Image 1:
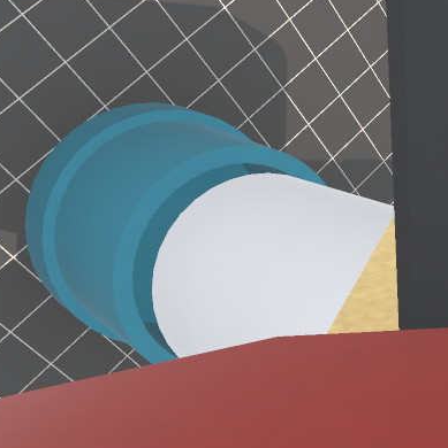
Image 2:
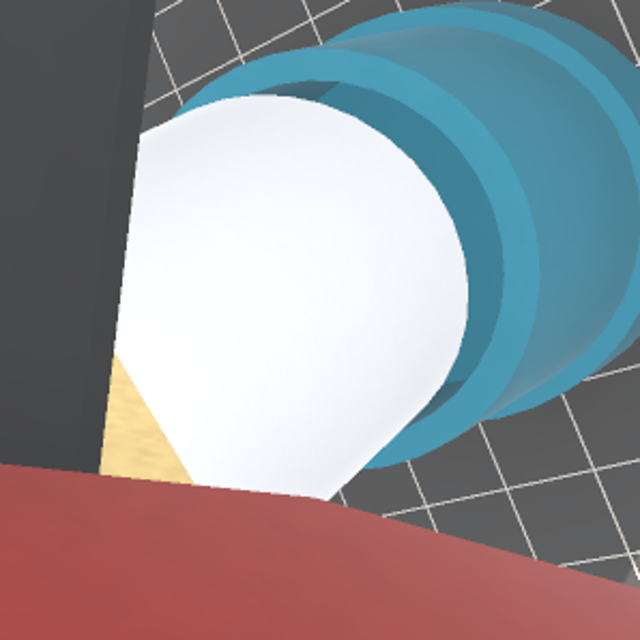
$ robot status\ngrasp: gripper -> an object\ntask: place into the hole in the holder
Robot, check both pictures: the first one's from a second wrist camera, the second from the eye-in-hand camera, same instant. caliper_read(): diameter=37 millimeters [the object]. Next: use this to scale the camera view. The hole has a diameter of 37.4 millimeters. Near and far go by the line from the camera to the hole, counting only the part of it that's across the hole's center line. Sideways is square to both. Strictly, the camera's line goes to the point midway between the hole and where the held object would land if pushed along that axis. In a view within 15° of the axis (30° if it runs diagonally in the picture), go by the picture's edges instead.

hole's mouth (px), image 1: (240, 268)
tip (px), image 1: (265, 281)
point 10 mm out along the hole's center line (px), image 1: (269, 283)
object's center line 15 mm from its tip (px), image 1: (304, 302)
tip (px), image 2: (269, 281)
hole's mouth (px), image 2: (311, 265)
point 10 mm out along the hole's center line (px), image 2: (262, 284)
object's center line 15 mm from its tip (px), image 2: (197, 330)
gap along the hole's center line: 9 mm
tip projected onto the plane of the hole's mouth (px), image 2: (311, 265)
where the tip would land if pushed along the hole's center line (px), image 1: (241, 268)

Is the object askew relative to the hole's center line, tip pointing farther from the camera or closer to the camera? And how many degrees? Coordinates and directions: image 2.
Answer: 1° farther

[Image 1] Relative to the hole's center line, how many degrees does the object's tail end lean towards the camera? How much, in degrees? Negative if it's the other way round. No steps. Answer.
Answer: 7
